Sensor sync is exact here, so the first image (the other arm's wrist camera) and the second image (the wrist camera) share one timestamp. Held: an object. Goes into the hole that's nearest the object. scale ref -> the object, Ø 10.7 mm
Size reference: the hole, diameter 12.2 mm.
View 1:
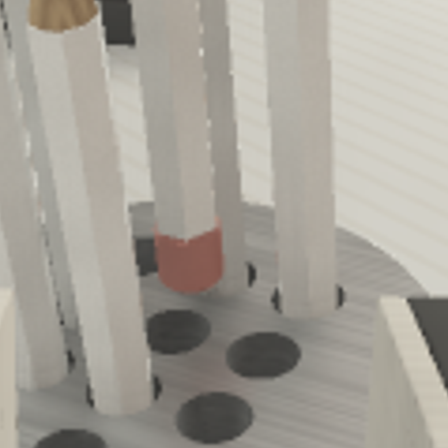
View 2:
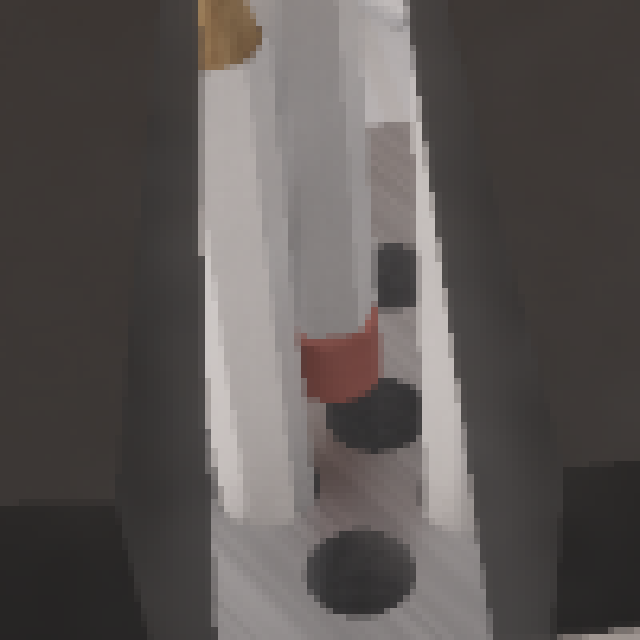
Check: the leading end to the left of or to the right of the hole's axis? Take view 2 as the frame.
Left

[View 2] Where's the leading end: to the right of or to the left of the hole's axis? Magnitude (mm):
4.5 mm left

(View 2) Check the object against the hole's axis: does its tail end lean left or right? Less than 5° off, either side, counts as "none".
none

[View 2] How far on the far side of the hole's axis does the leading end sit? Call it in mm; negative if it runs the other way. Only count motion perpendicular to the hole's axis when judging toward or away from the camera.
-1.1

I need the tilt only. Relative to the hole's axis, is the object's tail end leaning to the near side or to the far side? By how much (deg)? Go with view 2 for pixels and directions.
1° to the far side
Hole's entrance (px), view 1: (174, 331)
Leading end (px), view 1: (191, 277)
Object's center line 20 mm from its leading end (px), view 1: (181, 173)
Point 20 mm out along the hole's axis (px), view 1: (161, 232)
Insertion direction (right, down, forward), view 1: [0.12, 0.72, 0.69]
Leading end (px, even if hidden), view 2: (334, 374)
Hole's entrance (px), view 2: (376, 413)
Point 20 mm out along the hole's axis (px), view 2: (369, 299)
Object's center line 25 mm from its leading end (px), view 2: (320, 215)
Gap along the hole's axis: 8.8 mm
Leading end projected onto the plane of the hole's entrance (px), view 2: (338, 423)
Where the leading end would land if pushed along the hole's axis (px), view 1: (196, 319)

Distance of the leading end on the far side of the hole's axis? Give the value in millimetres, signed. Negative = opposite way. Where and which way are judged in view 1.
+2.5

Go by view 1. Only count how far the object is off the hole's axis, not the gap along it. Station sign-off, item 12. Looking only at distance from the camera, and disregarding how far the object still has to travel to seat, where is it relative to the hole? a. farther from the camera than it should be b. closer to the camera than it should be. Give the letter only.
a

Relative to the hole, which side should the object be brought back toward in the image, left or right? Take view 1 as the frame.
Left
